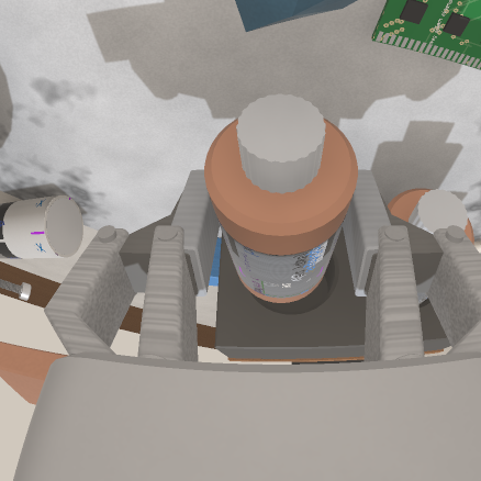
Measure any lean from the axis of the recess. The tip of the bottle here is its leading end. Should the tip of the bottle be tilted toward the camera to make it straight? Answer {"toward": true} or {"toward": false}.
{"toward": true}
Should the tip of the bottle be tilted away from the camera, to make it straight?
No
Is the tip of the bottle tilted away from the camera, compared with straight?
Yes
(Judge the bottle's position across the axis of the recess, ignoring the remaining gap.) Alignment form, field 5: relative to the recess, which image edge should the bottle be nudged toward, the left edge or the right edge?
Right edge
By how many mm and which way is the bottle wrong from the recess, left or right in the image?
4.1 mm left
